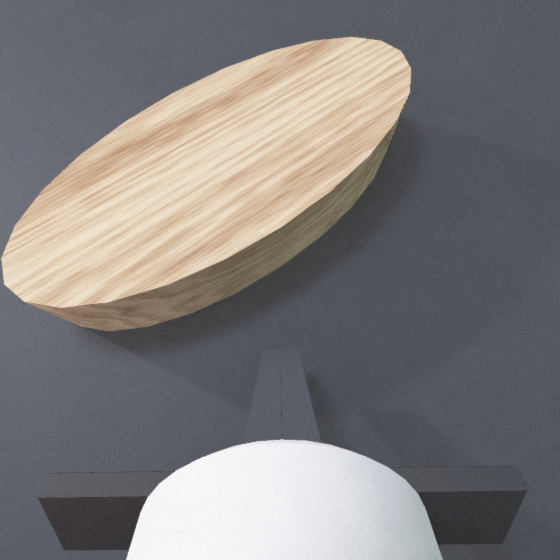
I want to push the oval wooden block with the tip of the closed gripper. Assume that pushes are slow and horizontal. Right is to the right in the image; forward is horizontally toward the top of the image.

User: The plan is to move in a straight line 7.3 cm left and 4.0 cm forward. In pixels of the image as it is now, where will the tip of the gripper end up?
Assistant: [98, 253]

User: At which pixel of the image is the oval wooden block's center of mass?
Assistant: [231, 183]

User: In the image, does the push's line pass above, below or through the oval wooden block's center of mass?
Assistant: Below it

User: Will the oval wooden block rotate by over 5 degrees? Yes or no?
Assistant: Yes

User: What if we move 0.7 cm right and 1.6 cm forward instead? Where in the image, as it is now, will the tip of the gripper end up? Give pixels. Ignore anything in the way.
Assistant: [299, 312]

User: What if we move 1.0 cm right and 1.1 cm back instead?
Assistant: [308, 386]
